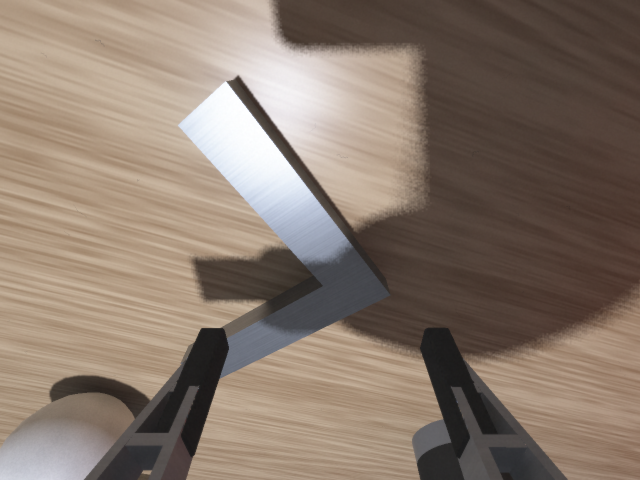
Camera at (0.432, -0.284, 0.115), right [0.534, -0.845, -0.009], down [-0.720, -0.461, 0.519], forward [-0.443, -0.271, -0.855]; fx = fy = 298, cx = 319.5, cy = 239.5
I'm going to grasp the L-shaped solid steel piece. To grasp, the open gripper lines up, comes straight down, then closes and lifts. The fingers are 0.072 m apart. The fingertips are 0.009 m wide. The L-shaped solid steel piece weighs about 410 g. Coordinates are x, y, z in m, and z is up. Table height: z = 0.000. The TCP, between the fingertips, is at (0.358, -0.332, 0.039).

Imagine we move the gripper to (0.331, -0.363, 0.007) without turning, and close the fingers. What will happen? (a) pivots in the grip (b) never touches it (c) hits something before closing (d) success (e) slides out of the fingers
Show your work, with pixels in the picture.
Open fingertips: (277, 340) and (413, 340)
Their height above the table: 0.007 m
Way in: a finger hits the L-shaped solid steel piece at (263, 354).
Answer: c

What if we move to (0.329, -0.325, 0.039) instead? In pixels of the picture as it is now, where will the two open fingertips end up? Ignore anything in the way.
(184, 373) and (360, 373)

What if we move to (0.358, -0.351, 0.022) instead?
(279, 323) and (444, 323)
